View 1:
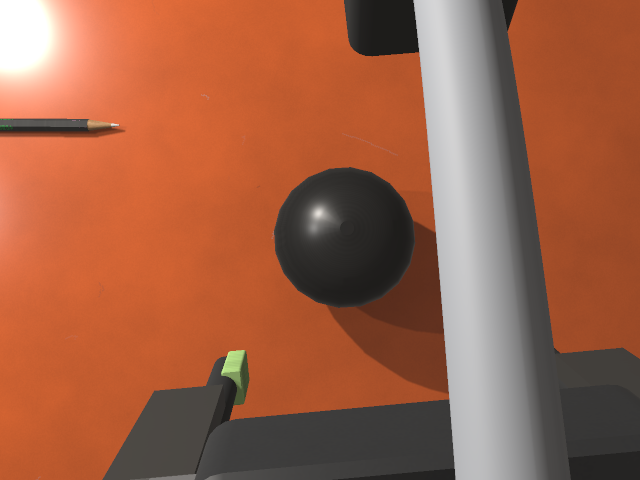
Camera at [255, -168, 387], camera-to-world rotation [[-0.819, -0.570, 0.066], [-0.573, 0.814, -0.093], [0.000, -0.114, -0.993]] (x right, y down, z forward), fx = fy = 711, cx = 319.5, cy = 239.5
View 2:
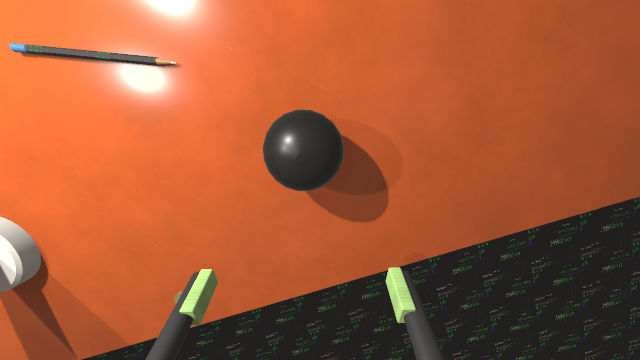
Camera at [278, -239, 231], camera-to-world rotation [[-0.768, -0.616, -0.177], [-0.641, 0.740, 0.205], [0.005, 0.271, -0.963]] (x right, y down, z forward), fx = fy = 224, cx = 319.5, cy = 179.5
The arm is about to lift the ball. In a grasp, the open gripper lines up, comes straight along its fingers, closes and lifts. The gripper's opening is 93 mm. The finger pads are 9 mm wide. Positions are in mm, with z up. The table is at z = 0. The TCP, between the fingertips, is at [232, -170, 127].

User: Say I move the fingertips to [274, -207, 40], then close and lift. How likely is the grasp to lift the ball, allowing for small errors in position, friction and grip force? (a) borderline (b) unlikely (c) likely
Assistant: c

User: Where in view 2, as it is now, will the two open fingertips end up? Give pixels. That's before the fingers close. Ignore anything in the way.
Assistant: [243, 150] and [352, 150]

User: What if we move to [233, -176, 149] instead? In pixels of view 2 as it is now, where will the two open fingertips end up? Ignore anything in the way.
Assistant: [201, 298] and [409, 296]

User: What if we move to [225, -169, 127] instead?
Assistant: [226, 284] and [395, 283]

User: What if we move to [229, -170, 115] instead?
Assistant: [228, 264] and [384, 263]

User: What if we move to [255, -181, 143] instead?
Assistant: [172, 255] and [378, 254]
